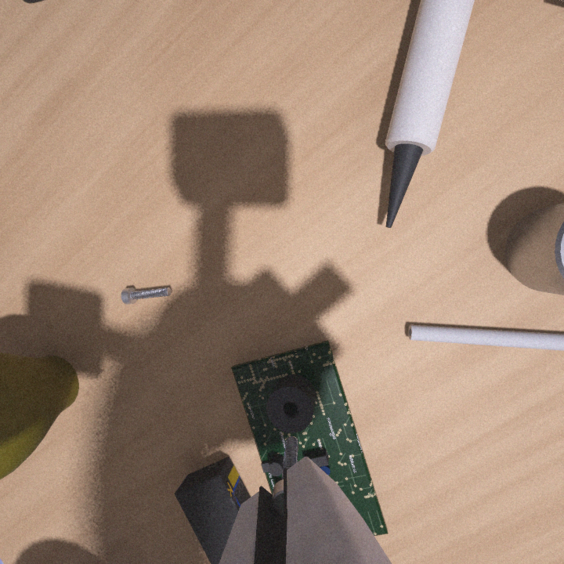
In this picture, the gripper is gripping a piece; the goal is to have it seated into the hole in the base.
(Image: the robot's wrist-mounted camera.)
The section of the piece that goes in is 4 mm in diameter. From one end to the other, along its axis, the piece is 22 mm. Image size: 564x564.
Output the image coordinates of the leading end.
(291, 441)

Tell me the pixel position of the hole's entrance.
(289, 410)

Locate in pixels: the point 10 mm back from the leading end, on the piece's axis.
(290, 466)

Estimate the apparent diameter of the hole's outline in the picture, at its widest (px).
14

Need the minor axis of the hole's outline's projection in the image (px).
13

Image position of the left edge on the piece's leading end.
(285, 439)

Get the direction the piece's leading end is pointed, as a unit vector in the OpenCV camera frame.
[0.08, -0.21, 0.97]

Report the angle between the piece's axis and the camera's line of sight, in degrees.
38

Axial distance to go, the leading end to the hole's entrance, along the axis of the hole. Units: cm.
2.7 cm

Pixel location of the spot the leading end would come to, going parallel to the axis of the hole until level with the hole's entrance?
(301, 403)

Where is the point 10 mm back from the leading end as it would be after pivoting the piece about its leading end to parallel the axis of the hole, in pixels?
(286, 461)

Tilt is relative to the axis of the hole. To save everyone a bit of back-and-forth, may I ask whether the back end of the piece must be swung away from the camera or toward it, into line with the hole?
Toward

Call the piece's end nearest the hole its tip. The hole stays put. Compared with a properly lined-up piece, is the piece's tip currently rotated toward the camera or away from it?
The tip is rotated 6° toward the camera.

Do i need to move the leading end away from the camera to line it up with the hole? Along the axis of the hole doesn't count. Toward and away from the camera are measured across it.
Yes

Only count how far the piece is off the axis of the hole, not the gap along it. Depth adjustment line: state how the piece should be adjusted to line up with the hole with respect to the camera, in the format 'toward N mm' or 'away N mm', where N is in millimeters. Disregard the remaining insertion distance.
away 4 mm
